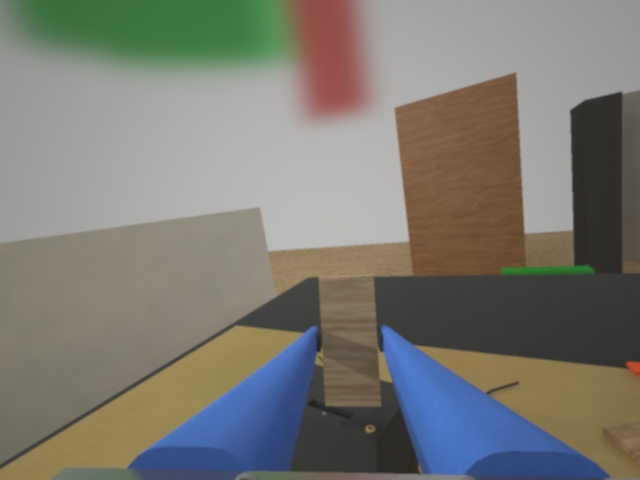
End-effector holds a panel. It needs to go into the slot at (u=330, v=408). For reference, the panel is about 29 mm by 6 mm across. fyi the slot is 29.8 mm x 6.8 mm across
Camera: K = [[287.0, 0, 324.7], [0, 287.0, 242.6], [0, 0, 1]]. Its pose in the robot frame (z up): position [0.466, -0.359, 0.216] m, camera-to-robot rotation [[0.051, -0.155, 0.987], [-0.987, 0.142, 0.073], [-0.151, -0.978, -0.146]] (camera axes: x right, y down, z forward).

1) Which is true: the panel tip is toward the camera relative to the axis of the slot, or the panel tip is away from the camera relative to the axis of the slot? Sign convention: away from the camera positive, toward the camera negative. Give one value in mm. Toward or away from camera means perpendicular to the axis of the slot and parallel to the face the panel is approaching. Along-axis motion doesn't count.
-16
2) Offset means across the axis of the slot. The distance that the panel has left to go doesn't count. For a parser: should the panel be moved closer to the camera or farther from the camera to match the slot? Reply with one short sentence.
It should be moved farther from the camera.
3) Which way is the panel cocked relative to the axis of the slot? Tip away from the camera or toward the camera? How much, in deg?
1 deg toward
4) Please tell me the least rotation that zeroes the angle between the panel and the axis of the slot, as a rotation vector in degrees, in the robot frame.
[1, -1, 0]
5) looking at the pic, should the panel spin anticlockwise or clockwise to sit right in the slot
clockwise
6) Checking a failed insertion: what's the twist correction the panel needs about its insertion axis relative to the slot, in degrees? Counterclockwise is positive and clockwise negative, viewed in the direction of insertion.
-27°
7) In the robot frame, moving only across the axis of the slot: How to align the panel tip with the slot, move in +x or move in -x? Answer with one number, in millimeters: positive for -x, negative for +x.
-16
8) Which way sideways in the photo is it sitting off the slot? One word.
right
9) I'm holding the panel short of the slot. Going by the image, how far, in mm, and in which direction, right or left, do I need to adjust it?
13 mm, left
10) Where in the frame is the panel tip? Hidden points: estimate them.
[353, 403]
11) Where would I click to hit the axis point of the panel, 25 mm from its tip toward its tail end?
[350, 355]
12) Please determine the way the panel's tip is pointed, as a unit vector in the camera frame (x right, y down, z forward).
[0.05, 1.00, -0.03]
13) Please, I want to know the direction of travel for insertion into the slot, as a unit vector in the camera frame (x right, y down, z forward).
[0.04, 1.00, -0.02]
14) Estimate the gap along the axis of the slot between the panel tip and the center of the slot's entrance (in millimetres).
11
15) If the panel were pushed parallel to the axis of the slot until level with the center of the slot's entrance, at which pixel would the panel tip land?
[354, 424]
